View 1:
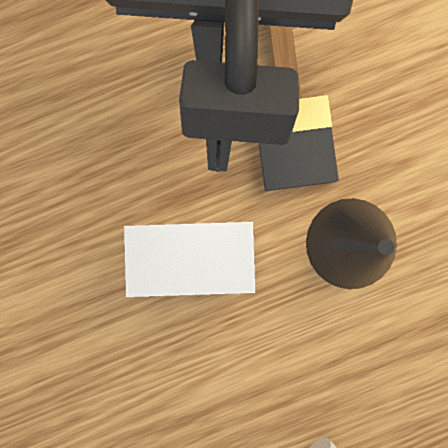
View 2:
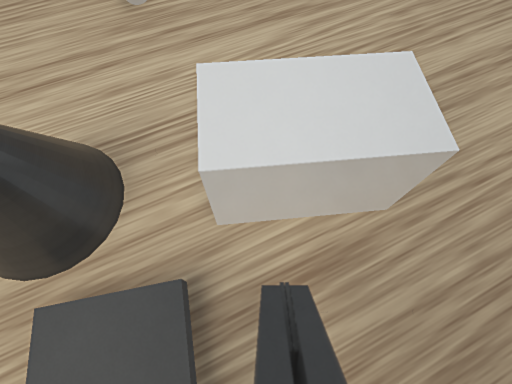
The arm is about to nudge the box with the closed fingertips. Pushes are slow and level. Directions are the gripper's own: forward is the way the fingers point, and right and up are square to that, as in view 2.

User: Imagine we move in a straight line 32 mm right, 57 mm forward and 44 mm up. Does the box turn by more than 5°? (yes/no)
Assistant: yes
